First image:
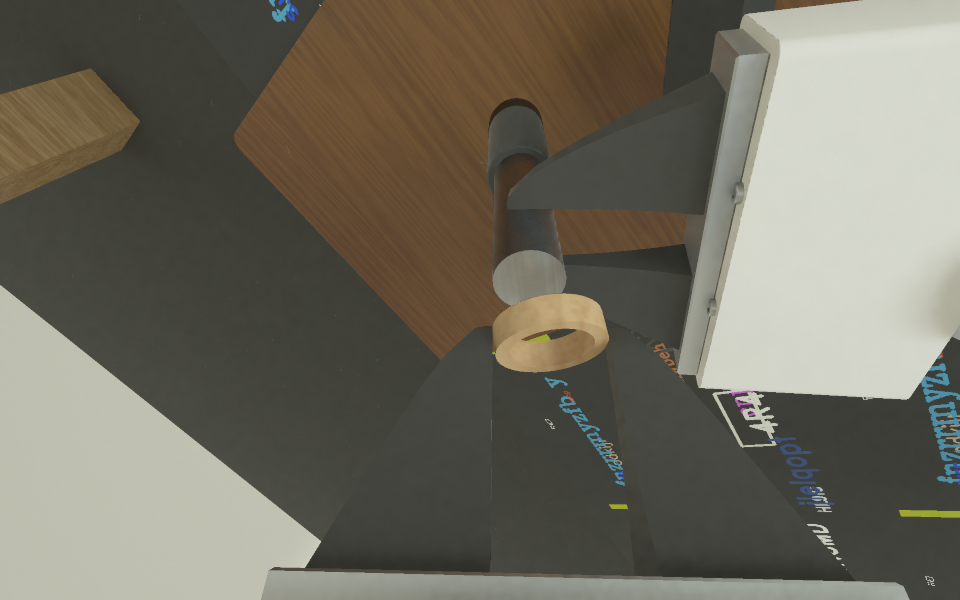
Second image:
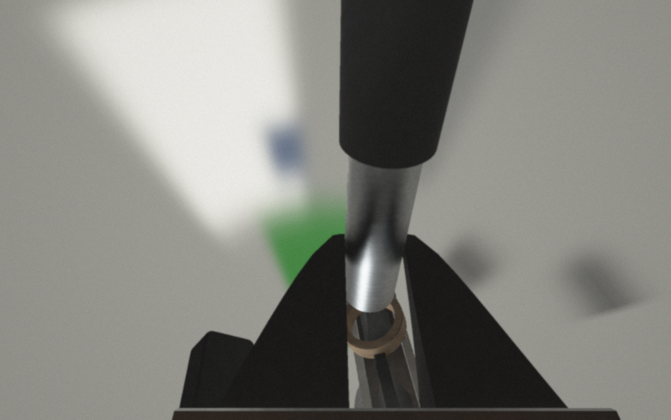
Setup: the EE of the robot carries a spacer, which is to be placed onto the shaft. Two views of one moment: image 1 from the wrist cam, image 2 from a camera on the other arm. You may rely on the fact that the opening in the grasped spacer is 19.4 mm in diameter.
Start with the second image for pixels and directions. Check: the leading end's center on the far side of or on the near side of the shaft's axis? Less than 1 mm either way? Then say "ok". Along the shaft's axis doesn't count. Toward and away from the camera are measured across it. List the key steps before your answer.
The second image: leading end at (370, 317), shaft at (368, 289)
The first image: leading end at (546, 322), shaft at (529, 281)
Let g be the gap along the axis, d the offset away from the second image's camera, and s the offset to the right in the second image
s ≈ 2.2 mm
In the second image it looks 10.6 mm out along the axis: 0.57 g - 0.82 d + 0.01 s = 10.6
In the first image it looks 9.9 mm out along the axis: 0.6 g + 0.16 d + 0.78 s = 9.9
Solving: g = 14.4 mm, d = -2.9 mm
Answer: Near side
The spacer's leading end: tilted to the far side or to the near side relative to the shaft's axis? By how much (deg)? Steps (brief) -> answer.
Leading end at (370, 317)
10 mm back along its center line: (377, 331)
If it were straight, that would be at (368, 330)
The difference has a component of 0.1 px to the near side
At about 2.27 px/mm, that's 0.1 / 2.27 = 0.0 mm
Its tail end leans asin(0.0 / 10) = 0° that way
Answer: 0°
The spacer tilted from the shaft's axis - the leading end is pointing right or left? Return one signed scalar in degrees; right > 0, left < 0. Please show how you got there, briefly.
Leading end at (370, 317)
10 mm back along its center line: (377, 331)
If it were straight, that would be at (368, 330)
The difference has a component of 8.6 px right
At about 2.47 px/mm, that's 8.6 / 2.47 = 3.5 mm
Its tail end leans asin(3.5 / 10) = 20° that way, so its leading end points left
Answer: -20
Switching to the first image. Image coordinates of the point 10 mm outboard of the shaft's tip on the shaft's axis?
(531, 306)
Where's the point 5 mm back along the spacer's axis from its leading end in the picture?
(550, 341)
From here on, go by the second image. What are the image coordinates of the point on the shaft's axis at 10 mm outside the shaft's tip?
(366, 304)
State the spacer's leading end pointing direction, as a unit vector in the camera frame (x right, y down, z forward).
[-0.33, -0.75, -0.57]
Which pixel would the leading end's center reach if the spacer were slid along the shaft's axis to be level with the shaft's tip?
(373, 296)
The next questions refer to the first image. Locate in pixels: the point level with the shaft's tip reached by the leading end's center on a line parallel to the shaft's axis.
(541, 284)
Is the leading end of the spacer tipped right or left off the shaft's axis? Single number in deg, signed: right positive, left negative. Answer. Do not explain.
-4
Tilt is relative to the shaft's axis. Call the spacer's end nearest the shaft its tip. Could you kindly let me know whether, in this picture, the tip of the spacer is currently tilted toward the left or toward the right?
The tip is tilted toward the left.
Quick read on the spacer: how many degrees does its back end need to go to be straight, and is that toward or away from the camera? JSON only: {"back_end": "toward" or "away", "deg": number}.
{"back_end": "toward", "deg": 20}
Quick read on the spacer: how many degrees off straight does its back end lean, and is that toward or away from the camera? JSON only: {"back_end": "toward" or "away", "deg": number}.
{"back_end": "away", "deg": 20}
